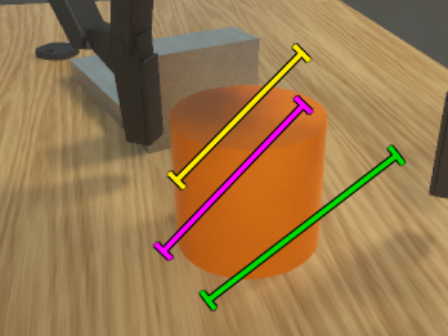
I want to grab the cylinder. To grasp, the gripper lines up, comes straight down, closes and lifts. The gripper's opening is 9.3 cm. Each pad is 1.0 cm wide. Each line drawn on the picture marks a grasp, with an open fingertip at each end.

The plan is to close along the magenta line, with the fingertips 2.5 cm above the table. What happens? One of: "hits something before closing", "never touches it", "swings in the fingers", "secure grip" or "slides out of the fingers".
secure grip
